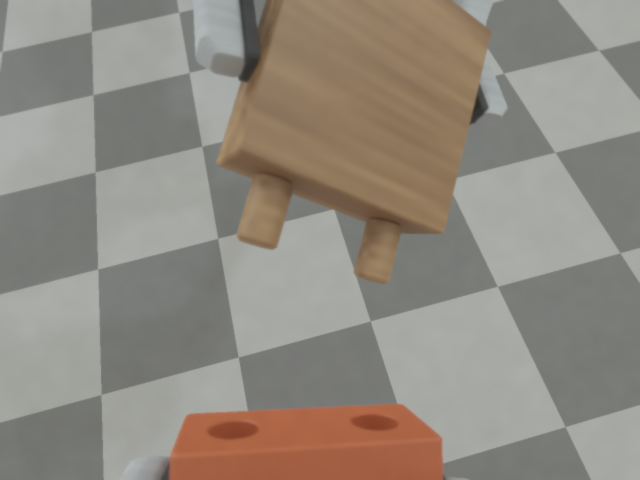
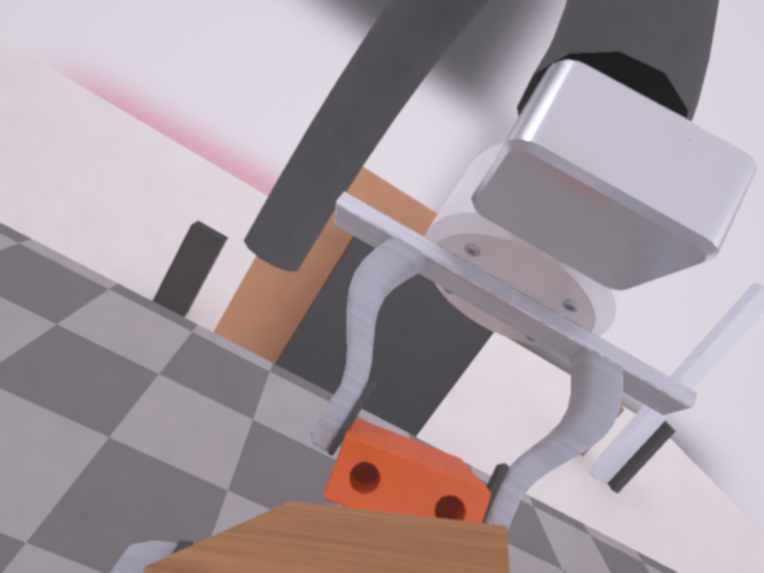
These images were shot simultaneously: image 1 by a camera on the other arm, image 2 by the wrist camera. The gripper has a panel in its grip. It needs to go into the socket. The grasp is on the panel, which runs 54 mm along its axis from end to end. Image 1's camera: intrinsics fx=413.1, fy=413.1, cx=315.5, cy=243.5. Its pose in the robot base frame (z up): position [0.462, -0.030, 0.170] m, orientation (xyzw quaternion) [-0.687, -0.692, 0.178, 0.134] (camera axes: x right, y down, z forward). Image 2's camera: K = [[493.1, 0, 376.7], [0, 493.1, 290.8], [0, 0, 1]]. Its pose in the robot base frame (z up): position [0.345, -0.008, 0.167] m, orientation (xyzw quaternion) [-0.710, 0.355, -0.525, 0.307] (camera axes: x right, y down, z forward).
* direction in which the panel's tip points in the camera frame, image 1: [-0.26, 0.96, -0.11]

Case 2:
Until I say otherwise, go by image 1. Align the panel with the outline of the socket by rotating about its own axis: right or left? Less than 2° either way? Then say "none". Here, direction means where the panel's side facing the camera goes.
left

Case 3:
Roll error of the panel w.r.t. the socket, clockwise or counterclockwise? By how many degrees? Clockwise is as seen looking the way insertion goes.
18° counterclockwise
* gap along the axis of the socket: 26.7 mm
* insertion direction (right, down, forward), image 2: [0.00, 0.14, 0.99]

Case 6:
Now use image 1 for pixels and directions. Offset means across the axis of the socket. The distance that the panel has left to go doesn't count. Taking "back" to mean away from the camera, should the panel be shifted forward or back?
forward
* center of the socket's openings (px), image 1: [306, 424]
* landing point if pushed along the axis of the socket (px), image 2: [397, 500]
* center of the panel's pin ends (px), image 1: [317, 263]
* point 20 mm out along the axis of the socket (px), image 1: [307, 302]

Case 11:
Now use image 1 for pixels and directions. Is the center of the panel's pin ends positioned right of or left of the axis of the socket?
right

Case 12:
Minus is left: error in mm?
1.5 mm

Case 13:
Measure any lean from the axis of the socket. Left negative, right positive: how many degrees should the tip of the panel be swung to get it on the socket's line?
14°

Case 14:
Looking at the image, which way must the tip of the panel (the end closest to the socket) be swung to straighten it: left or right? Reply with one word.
right

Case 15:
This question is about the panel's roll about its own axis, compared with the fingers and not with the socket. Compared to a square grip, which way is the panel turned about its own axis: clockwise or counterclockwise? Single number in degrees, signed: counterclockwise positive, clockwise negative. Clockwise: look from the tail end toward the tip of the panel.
+2

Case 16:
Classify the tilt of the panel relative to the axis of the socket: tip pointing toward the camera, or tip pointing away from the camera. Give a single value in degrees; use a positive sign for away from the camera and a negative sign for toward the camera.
-3

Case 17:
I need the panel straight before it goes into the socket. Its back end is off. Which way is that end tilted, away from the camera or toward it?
Away from the camera.
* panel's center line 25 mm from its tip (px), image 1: [352, 131]
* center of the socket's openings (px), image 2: [407, 495]
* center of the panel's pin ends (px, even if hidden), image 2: [403, 536]
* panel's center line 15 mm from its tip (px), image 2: [387, 558]
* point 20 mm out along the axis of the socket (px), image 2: [412, 519]
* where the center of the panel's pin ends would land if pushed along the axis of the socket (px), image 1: [315, 419]
